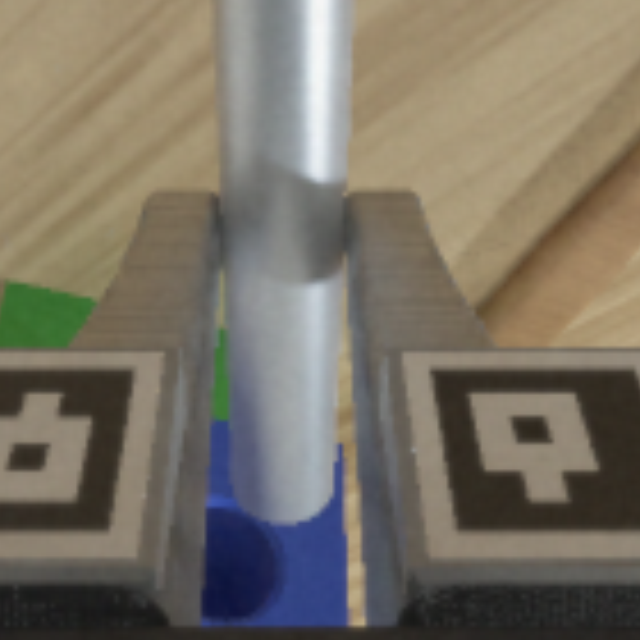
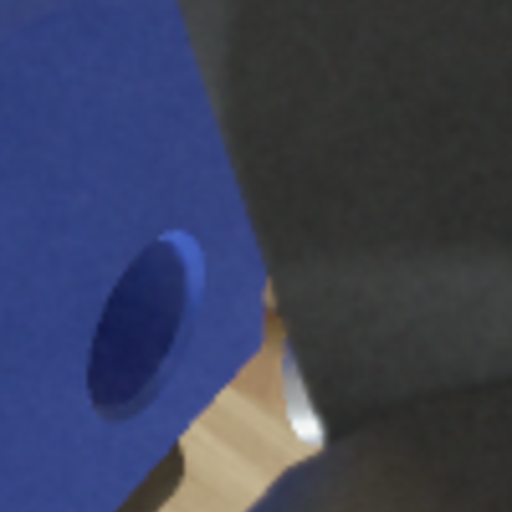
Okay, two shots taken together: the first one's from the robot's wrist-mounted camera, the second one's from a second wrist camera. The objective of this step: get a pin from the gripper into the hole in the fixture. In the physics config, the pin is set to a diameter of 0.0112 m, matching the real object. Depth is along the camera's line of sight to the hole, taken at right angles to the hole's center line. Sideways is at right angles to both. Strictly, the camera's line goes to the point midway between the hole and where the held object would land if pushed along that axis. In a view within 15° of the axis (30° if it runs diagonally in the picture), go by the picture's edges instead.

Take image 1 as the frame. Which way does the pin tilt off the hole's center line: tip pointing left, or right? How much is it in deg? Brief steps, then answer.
Tip at (282, 483)
50 mm back along its center line: (282, 71)
If it were straight, that would be at (496, 168)
The difference has a component of 235.9 px left
At about 12.51 px/mm, that's 235.9 / 12.51 = 18.9 mm
Its rear end leans asin(18.9 / 50) = 22° that way, so its tip points right
So: Right, 22 degrees
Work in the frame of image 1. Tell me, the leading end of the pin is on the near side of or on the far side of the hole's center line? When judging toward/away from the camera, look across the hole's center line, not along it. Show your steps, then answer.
Image 1: tip at (282, 483), hole at (222, 558)
Image 2: tip at (310, 376), hole at (149, 327)
Let g be the gap along the axis, d the offset away from image 1's camera, and s the offset to the right in image 1
s ≈ 0.9 mm
In image 1 it looks 10.3 mm out along the axis: 0.51 g + 0.86 d - 0.01 s = 10.3
In image 2 it looks 12.4 mm out along the axis: 0.91 g + 0.39 d + 0.11 s = 12.4
Solving: g = 11.2 mm, d = 5.3 mm
So: Far side
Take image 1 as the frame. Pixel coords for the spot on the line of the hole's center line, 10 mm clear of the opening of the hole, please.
(249, 517)
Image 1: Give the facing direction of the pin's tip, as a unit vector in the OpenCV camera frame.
[0.00, 0.80, 0.60]
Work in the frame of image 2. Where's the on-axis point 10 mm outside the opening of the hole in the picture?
(273, 370)
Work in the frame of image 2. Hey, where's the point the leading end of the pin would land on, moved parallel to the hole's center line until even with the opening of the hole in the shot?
(180, 331)
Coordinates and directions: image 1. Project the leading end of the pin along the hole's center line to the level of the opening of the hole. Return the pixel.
(251, 529)
